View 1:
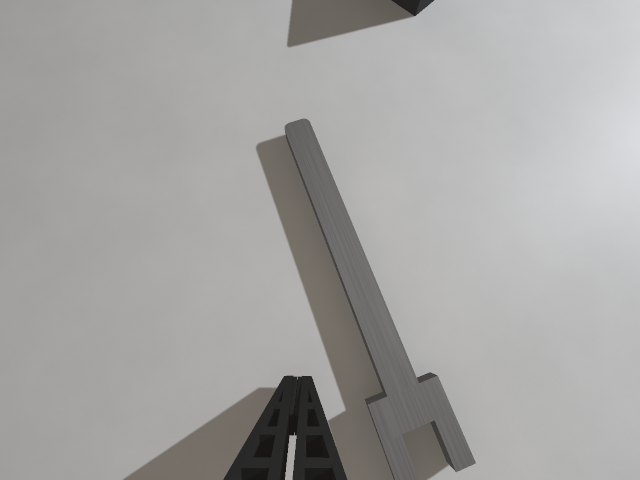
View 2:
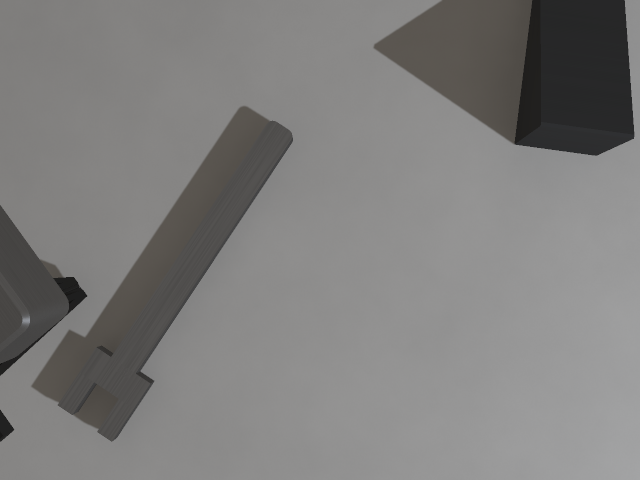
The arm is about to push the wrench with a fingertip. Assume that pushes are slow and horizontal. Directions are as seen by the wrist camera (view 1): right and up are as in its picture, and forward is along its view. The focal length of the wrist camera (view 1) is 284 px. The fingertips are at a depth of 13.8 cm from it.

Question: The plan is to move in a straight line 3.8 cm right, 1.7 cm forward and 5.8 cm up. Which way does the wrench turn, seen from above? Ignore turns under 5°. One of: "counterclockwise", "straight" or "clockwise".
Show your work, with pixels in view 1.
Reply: The push goes from [298, 385] to [369, 263].
In view 1, it goes mostly up.
The center of mass is at [360, 287].
The push's line passes through the center of mass.
Pushing up, through the center of mass, slides it with almost no turn.
Answer: straight
